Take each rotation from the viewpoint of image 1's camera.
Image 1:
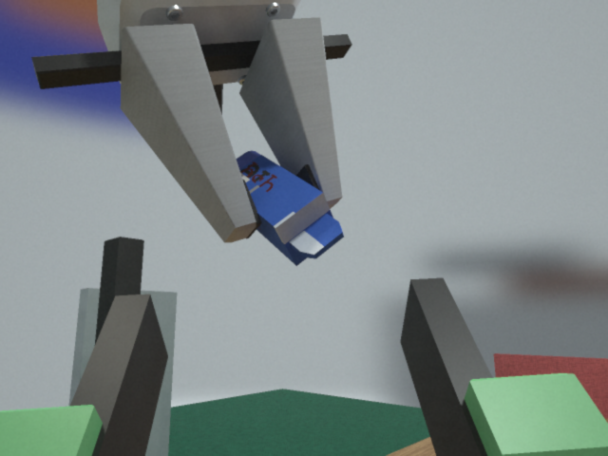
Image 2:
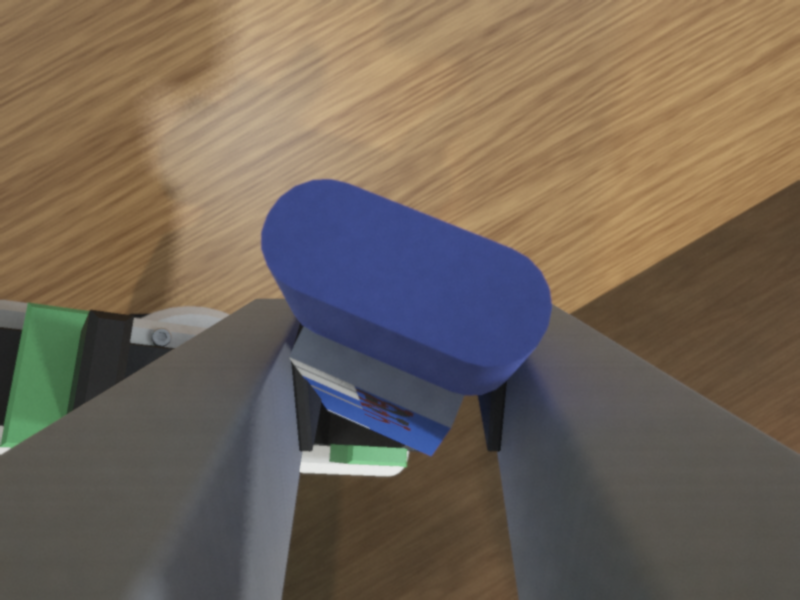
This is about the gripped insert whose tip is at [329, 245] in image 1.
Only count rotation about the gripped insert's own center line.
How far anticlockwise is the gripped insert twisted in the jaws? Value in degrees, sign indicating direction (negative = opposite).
+24
